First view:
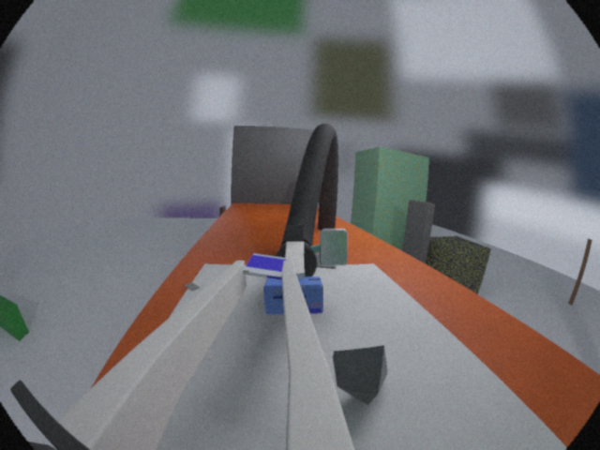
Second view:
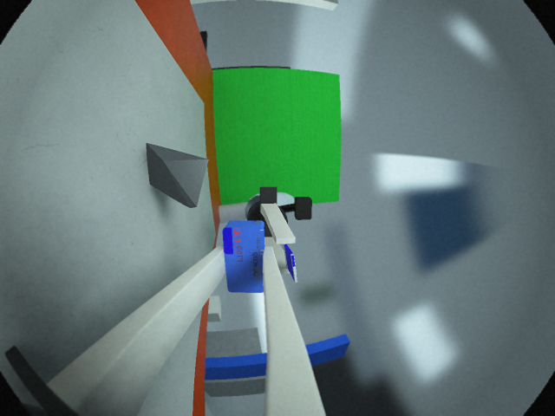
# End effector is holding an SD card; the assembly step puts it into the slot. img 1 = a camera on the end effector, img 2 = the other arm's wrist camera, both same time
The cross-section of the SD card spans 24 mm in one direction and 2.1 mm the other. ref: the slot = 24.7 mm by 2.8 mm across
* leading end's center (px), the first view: [270, 257]
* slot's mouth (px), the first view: [289, 297]
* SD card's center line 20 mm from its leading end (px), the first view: [265, 267]
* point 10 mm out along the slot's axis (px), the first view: [288, 302]
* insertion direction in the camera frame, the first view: [-0.01, -0.08, 1.00]
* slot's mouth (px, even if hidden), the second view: [252, 254]
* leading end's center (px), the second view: [294, 269]
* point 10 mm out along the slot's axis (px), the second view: [253, 249]
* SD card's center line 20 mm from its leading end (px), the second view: [288, 259]
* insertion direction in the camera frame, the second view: [0.05, 0.16, -0.99]
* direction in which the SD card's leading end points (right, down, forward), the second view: [0.17, 0.14, -0.97]
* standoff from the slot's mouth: 0.3 mm
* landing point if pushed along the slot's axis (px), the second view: [294, 269]
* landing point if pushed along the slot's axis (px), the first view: [270, 257]
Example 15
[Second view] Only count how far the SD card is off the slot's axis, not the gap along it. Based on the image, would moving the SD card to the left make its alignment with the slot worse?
No
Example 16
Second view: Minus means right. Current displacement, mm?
-30.2 mm
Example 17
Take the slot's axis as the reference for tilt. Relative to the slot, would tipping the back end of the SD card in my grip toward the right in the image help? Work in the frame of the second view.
Yes
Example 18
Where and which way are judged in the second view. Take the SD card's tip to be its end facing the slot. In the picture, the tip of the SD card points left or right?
right
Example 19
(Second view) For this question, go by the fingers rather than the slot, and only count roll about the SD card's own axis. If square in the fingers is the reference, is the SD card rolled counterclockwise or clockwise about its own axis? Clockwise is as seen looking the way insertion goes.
clockwise
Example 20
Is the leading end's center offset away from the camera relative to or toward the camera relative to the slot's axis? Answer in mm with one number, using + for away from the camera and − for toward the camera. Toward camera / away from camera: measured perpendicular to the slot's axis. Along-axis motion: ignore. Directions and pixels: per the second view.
15.2
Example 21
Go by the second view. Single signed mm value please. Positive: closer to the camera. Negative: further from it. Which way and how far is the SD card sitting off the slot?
-15.2
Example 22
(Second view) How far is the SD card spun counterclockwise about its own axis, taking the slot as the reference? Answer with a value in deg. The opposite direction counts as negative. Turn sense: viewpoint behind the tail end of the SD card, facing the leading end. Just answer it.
-9
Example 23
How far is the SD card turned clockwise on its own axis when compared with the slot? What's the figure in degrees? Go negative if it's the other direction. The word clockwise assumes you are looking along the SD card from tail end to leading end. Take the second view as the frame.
9
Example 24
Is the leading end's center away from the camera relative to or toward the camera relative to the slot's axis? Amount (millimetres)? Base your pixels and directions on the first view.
26.8 mm toward
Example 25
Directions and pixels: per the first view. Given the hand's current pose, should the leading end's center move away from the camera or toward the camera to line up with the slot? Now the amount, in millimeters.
26.8 mm away
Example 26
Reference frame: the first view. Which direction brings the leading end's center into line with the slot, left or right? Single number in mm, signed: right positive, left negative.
20.6
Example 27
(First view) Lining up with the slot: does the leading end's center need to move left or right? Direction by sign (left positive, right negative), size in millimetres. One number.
-20.6
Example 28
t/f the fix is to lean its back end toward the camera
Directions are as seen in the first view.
true
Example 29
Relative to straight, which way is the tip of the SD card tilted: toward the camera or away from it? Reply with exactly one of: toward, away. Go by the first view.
toward
